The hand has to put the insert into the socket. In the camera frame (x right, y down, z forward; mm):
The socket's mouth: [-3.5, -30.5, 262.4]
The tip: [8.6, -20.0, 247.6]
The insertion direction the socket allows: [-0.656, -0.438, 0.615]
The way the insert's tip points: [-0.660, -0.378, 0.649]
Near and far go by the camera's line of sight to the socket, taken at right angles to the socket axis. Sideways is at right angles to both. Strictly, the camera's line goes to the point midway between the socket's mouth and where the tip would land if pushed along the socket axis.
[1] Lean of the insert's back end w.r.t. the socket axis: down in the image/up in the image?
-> up

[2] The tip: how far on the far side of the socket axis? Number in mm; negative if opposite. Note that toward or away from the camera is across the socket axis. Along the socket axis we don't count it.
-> -2.1

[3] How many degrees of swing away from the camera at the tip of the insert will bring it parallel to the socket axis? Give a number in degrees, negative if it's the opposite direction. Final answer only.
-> -2

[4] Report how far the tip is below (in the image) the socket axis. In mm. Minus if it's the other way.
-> 1.8
